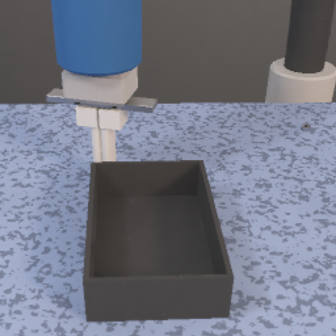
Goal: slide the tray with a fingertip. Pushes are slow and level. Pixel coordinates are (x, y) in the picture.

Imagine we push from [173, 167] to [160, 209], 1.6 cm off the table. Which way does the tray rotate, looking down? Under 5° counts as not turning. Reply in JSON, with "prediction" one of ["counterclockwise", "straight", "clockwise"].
{"prediction": "straight"}

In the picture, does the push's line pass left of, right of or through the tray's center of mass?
Through it

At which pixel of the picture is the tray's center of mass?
[152, 237]

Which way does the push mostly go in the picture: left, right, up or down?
down
